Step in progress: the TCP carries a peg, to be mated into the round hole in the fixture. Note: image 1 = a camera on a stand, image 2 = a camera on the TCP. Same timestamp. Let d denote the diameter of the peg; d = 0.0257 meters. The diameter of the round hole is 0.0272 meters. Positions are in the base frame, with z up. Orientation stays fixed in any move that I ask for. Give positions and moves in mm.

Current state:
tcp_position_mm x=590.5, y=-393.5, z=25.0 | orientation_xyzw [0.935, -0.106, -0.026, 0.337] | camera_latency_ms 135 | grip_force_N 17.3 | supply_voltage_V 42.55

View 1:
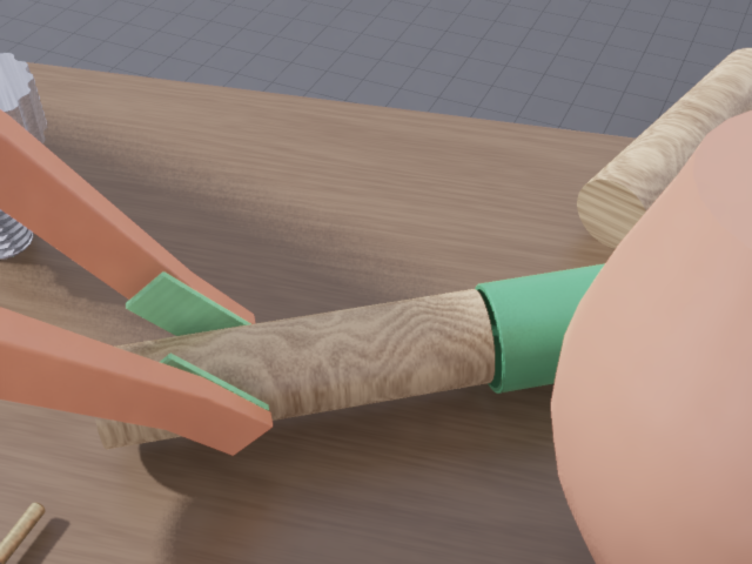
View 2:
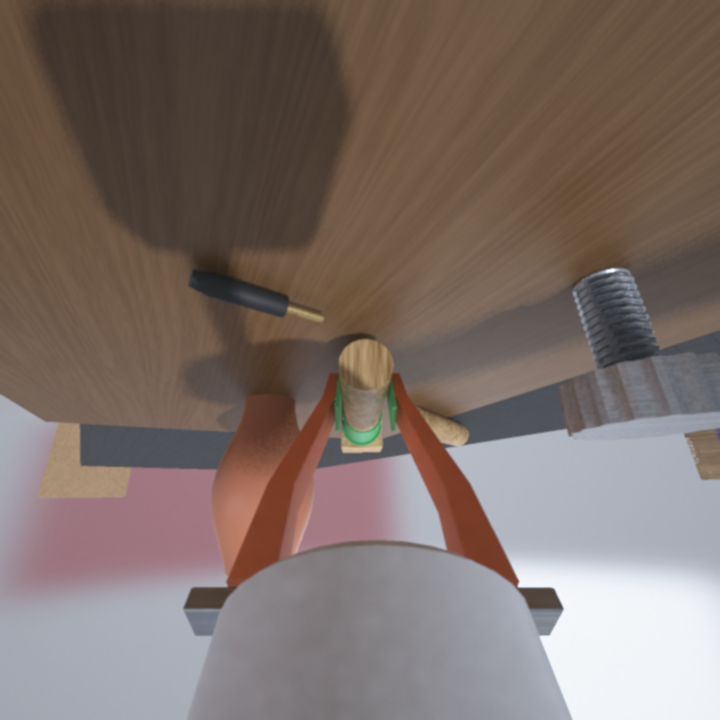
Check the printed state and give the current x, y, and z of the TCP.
x=590.5, y=-393.5, z=25.0
